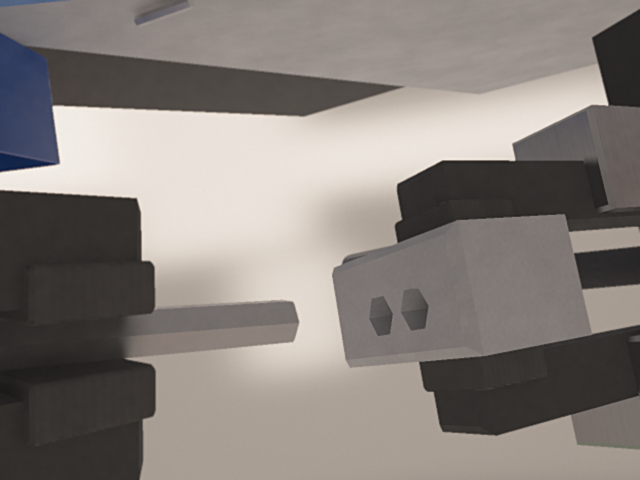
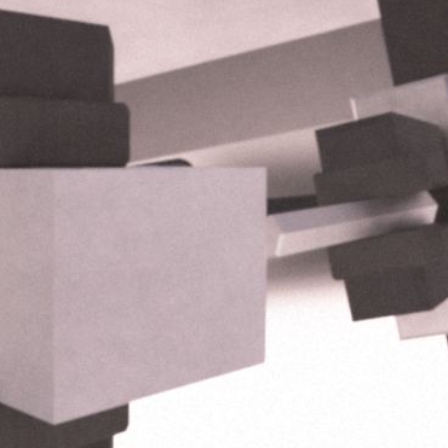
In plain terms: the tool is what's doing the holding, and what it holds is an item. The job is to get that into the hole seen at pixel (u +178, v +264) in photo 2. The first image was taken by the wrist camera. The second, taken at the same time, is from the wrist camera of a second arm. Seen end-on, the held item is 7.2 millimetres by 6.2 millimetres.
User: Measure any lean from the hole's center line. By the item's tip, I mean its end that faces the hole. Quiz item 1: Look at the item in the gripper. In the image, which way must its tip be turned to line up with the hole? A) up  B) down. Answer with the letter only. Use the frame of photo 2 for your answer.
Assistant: A

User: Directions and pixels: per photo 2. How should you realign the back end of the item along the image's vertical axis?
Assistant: Tilt it down

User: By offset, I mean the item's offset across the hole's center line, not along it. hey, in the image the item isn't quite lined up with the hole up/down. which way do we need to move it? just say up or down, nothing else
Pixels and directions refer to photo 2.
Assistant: down

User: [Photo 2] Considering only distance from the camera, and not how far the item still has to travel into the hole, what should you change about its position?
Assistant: Move it closer to the camera

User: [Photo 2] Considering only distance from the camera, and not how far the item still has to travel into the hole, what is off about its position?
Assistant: It is too far from the camera

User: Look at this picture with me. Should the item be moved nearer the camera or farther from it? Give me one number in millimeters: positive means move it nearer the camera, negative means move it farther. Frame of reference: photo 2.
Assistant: +7 mm

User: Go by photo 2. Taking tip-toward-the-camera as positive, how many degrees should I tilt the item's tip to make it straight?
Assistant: -2 degrees
